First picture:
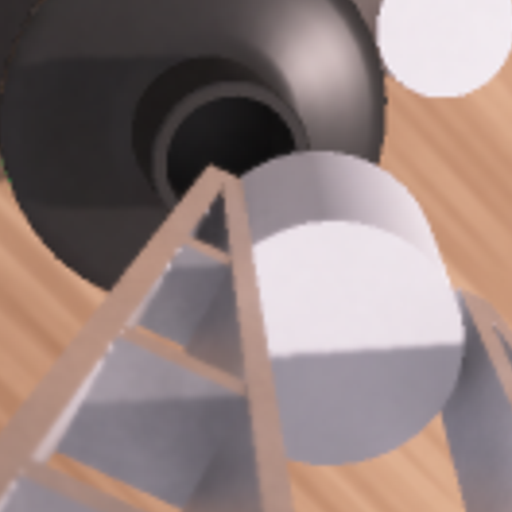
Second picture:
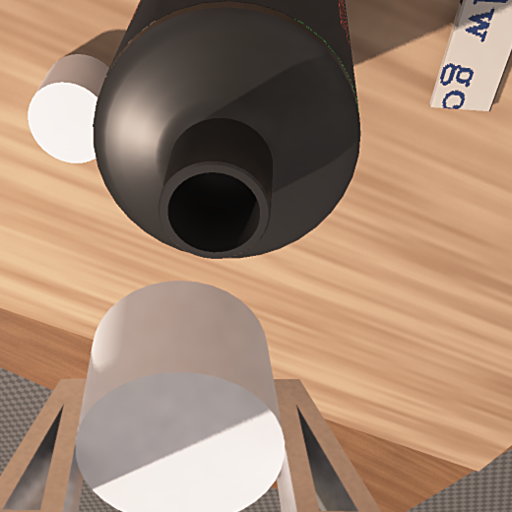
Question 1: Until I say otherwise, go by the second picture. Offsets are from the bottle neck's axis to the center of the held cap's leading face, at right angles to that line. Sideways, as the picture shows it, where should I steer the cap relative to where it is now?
Further right

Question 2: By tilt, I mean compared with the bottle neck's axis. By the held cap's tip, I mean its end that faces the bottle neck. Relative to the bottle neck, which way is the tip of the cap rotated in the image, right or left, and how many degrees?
Left, 5.7 degrees

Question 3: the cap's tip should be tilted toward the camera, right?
yes

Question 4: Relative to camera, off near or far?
Near

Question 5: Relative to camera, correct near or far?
Far

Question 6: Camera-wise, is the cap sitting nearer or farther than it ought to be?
nearer
